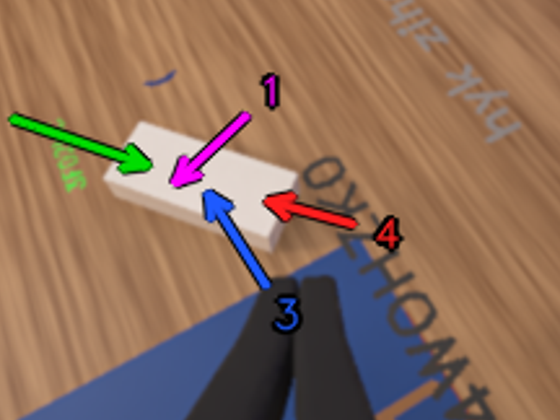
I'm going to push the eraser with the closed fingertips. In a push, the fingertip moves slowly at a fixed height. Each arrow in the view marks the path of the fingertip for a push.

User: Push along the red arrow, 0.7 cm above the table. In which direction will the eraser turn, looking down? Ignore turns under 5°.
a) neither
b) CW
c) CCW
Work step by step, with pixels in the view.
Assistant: The push goes from (352, 224) to (269, 201).
In the view, it goes mostly left.
The center of mass is at (204, 185).
The push's line passes through the center of mass.
Pushing left, through the center of mass, slides it with almost no turn.
Answer: a
